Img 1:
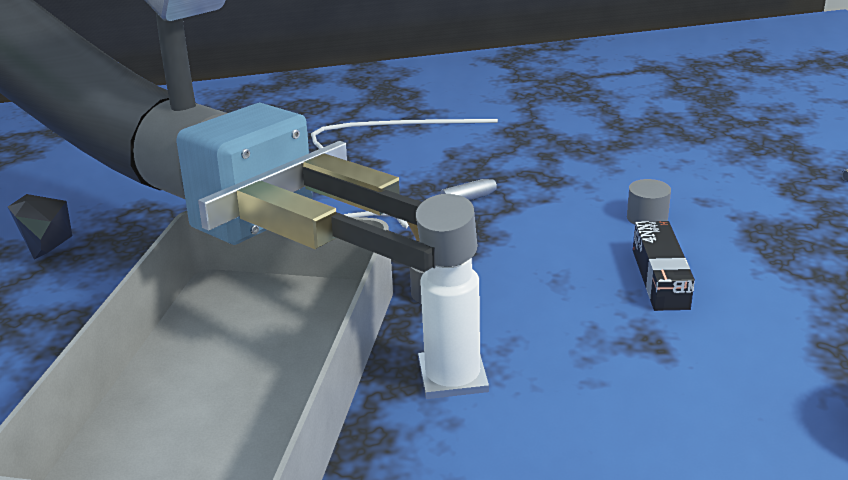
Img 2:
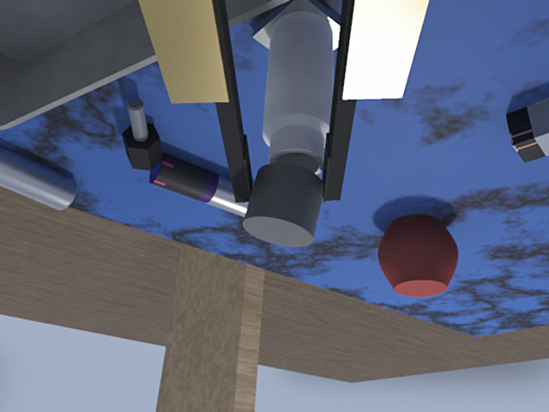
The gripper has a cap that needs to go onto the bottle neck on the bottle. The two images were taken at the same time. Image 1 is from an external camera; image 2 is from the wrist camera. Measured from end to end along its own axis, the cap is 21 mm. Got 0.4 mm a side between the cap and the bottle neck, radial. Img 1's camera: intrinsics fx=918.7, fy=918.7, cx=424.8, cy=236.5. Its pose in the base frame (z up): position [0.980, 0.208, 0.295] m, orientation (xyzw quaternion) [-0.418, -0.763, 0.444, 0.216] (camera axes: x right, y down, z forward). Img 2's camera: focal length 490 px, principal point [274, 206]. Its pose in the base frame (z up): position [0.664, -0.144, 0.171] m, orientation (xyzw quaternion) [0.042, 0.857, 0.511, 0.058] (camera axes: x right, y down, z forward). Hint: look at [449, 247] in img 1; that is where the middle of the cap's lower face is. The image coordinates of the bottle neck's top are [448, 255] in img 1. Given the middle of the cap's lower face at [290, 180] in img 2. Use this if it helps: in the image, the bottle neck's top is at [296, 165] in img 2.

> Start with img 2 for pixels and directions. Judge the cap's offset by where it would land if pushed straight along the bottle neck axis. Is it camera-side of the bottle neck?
No.

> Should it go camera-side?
Yes.

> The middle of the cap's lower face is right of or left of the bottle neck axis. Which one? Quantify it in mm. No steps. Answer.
1.8 mm left

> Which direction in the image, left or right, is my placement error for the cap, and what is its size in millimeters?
Left, 1.8 mm

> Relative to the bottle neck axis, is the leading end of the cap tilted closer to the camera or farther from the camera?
Closer

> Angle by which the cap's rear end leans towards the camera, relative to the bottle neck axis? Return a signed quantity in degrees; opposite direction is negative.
-4

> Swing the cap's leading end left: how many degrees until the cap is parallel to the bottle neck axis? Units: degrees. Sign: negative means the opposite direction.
10

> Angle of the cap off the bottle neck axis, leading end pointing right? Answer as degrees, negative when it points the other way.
10

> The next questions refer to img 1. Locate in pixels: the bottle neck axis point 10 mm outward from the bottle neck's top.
[448, 236]

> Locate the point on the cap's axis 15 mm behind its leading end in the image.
[446, 222]

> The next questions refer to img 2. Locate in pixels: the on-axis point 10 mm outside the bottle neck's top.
[295, 188]

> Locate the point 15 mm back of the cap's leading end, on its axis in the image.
[281, 216]

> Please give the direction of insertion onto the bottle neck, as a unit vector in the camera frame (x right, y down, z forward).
[0.06, -0.88, 0.47]

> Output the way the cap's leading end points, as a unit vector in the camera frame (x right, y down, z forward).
[0.23, -0.89, 0.40]

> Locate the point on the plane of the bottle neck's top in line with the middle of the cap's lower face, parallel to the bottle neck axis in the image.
[291, 167]

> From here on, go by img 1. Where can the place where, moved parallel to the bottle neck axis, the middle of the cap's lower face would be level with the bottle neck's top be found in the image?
[449, 258]
